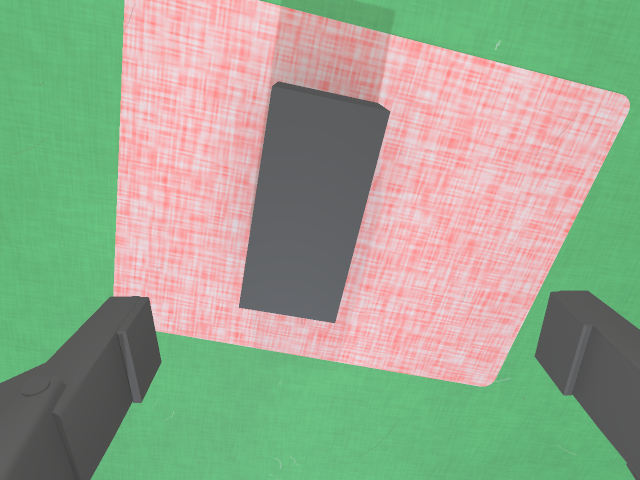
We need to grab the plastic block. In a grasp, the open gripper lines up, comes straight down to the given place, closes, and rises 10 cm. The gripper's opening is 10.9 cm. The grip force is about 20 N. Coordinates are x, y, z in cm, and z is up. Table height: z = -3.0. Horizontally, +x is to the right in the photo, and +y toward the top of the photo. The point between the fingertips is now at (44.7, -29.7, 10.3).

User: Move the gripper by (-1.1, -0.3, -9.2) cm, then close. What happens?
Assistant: The fingers miss it, and close on air.
